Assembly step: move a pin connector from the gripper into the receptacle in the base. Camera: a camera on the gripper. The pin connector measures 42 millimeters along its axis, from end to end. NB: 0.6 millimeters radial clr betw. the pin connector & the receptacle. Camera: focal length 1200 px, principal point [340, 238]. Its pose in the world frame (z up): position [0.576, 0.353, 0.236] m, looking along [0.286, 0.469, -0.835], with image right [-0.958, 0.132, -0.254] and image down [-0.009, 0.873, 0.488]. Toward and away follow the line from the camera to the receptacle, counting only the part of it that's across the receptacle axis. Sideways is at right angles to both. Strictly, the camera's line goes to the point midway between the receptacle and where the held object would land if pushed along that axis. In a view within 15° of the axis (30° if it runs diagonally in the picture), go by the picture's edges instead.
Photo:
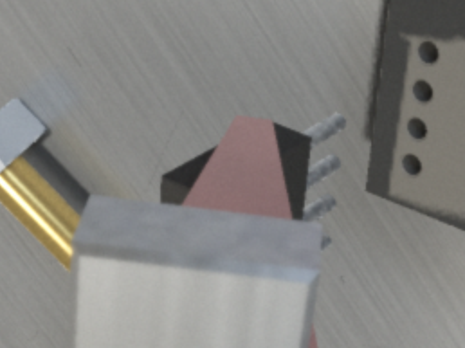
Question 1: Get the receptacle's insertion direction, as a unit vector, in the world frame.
[-0.30, 0.07, -0.95]
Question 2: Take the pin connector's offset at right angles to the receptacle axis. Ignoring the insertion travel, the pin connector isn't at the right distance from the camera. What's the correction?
Bring it closer to the camera.
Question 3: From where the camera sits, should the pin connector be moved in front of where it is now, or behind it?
in front
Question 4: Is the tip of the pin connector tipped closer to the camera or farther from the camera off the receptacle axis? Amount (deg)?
0°
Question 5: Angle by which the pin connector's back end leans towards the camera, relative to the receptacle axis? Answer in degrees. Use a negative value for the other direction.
0
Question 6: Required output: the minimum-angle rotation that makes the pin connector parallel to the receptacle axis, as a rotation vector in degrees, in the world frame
[0, 0, 0]
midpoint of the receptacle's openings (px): [418, 110]
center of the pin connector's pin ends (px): [331, 182]
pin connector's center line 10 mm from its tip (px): [299, 203]
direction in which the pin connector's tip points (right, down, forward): [0.54, -0.39, 0.75]
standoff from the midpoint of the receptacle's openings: 29.0 mm
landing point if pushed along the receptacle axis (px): [412, 128]
